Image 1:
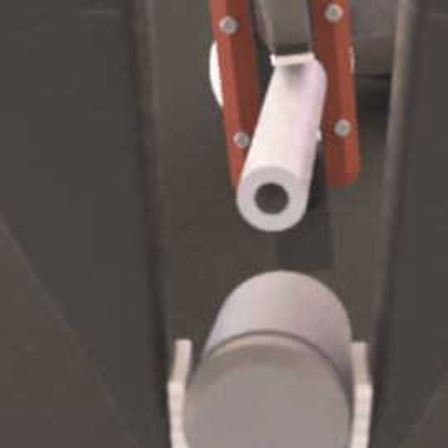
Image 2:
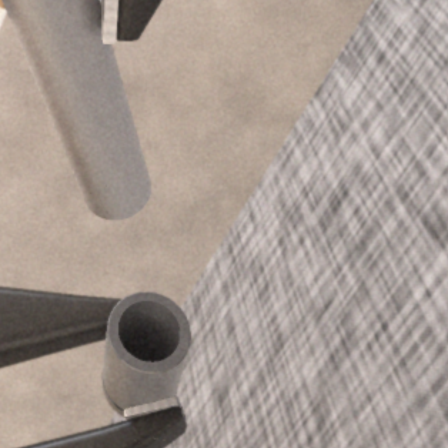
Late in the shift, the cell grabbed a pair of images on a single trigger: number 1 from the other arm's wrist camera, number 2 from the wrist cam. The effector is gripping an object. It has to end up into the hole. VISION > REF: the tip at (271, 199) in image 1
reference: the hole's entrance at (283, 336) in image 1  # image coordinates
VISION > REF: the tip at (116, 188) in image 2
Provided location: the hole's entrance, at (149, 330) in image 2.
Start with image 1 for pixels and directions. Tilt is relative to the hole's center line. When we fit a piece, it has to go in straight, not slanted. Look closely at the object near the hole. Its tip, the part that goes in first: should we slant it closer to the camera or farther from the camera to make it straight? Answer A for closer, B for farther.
A
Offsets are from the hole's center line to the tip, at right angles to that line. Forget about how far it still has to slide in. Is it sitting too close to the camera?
Yes
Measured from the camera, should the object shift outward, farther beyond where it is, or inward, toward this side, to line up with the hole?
Outward
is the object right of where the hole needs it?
no
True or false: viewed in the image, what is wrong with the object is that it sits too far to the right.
False
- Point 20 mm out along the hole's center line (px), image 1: (291, 297)
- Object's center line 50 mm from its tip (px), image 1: (292, 111)
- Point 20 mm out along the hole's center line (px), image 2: (156, 292)
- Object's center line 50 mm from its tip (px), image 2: (62, 31)
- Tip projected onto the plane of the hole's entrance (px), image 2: (104, 310)
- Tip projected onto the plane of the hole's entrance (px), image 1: (241, 271)
